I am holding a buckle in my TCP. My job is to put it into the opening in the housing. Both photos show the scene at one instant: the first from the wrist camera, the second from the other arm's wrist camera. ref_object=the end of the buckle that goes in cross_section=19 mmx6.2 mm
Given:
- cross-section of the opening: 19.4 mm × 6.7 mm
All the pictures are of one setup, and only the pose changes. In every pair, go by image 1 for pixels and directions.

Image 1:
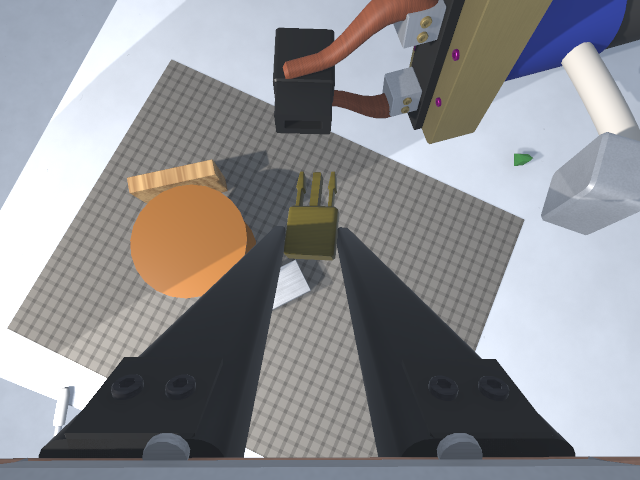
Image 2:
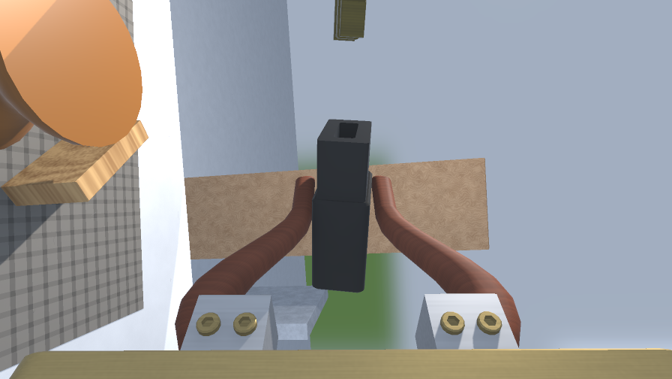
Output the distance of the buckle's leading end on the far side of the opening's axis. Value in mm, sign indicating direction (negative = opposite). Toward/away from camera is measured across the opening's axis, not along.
+0.2
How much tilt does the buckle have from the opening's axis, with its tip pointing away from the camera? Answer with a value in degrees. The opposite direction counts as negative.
0
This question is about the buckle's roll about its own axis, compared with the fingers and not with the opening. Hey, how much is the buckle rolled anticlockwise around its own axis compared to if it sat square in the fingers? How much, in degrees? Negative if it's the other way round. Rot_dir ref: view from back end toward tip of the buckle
+12
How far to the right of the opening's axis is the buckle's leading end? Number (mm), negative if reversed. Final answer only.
+7.9
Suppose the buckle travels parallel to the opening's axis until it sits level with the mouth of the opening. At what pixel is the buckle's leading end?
[318, 125]
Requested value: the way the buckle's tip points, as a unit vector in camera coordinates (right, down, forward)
[0.10, -0.95, 0.31]

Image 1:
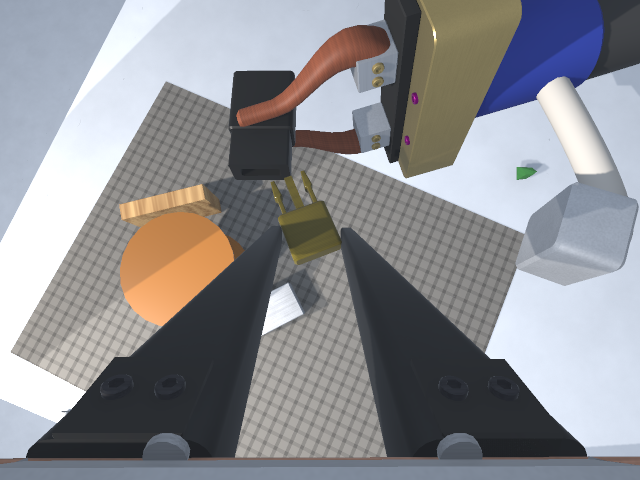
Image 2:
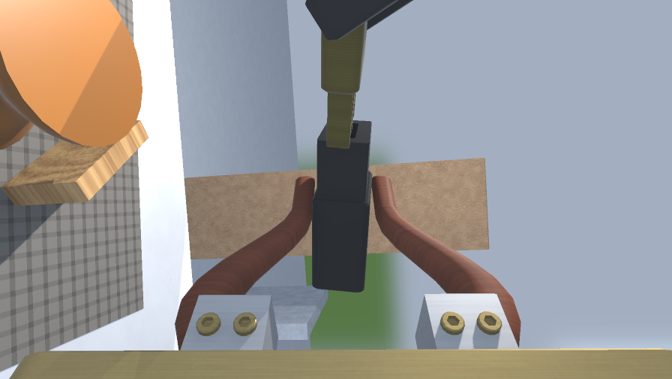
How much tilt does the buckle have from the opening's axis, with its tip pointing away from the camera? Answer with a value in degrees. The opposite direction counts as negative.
+7
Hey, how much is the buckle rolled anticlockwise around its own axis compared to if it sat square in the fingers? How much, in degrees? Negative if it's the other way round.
+4
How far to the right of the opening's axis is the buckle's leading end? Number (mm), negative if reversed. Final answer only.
+13.3
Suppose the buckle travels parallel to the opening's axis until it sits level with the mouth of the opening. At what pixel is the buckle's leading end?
[288, 173]
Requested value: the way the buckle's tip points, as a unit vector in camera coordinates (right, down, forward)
[-0.36, -0.87, 0.33]

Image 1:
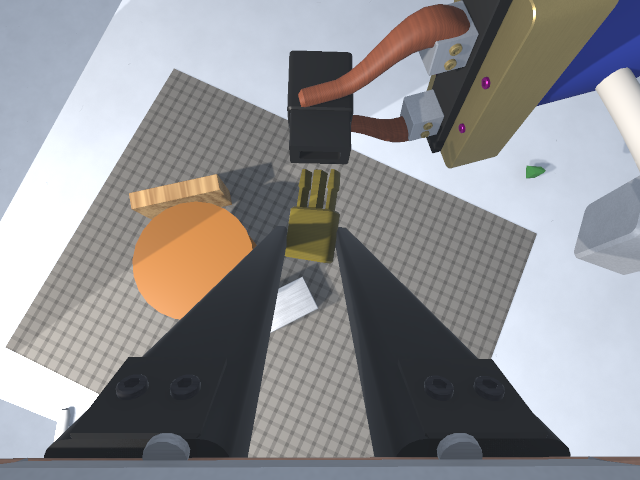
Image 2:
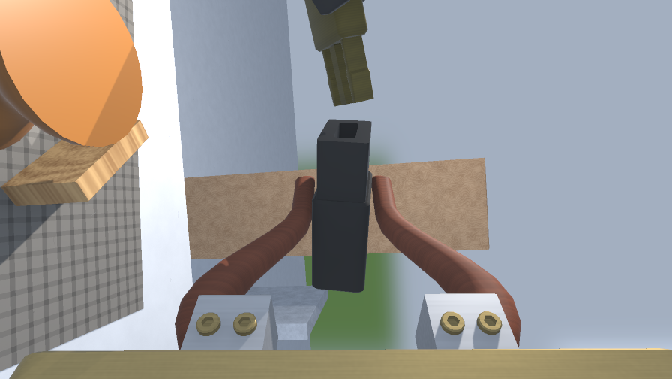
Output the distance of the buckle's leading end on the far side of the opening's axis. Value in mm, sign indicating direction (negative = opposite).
-1.6
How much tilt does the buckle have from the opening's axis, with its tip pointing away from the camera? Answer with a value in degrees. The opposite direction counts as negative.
-15
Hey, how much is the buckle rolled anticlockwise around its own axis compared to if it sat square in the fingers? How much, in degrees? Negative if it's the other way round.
+31
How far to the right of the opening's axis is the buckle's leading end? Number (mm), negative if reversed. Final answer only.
+0.7
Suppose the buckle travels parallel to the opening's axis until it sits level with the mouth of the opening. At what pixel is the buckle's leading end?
[321, 153]
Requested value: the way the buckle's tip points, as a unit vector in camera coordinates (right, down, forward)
[0.15, -0.99, 0.04]

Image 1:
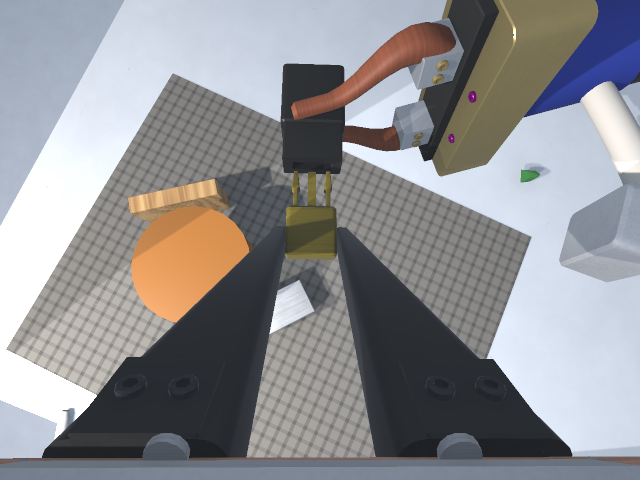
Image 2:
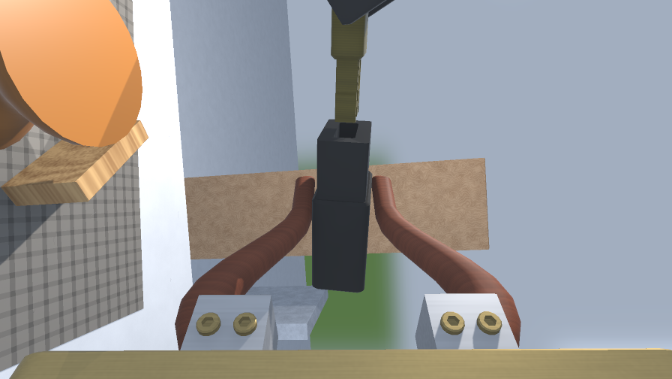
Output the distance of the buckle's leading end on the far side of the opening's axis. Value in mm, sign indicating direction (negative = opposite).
0.0
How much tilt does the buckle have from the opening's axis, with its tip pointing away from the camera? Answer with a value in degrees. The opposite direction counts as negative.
0
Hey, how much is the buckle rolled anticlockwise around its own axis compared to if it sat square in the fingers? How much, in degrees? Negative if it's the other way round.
0
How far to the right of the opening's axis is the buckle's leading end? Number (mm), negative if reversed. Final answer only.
0.0
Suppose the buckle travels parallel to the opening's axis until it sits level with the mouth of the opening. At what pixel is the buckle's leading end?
[312, 166]
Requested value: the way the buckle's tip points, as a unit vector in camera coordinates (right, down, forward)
[0.01, -0.95, 0.30]
